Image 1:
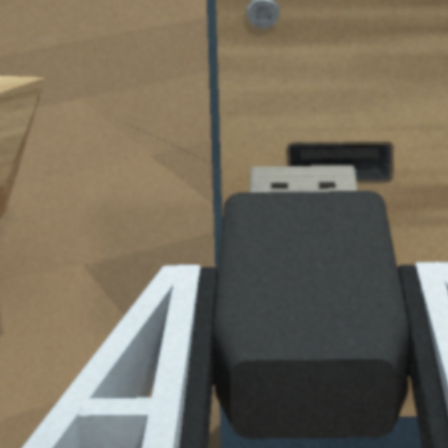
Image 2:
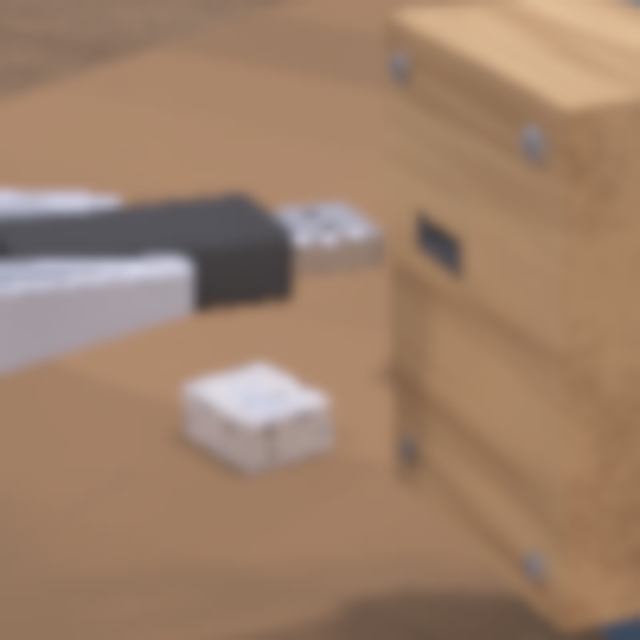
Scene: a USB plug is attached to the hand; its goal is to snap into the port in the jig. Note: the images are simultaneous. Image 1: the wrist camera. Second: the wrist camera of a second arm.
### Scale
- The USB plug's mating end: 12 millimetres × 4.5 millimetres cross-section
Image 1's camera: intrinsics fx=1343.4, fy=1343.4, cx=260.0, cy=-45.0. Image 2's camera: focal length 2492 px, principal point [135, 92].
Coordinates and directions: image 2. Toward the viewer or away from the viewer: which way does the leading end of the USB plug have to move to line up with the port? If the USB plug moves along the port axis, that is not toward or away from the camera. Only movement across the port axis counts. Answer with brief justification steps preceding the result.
Image 2: tip at [362, 234], port at [439, 245]
Image 1: tip at [302, 183], port at [340, 162]
Let g be the gap along the axis, d the offset away from image 2's camera, and s the offset downward in image 2
s ≈ -2.7 mm
In image 2 it looks 8.7 mm out along the axis: 0.92 g + 0.4 d = 8.7
In image 1 it looks -4.6 mm across the axis (right is positive): -0.96 d + 0.28 s = -4.6
Solving: g = 7.7 mm, d = 4.0 mm
Answer: Toward
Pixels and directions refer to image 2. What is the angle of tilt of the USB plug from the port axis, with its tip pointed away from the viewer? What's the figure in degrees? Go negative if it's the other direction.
1
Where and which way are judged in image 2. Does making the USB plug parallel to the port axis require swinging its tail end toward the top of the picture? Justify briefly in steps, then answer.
Tip at [362, 234]
20 mm back along its center line: [206, 252]
If it were straight, that would be at [206, 259]
The difference has a component of 7.1 px toward the top of the picture
At about 8.57 px/mm, that's 7.1 / 8.57 = 0.8 mm
Its tail end leans asin(0.8 / 20) = 2° that way, so its tip points toward the bottom of the picture
Answer: No
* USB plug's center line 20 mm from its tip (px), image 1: [306, 263]
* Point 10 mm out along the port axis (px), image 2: [362, 257]
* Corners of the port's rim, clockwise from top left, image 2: [417, 211], [462, 242], [462, 280], [417, 248]
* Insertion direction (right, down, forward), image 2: [0.94, -0.13, 0.30]
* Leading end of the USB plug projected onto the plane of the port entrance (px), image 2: [422, 224]
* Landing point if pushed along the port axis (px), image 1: [301, 155]
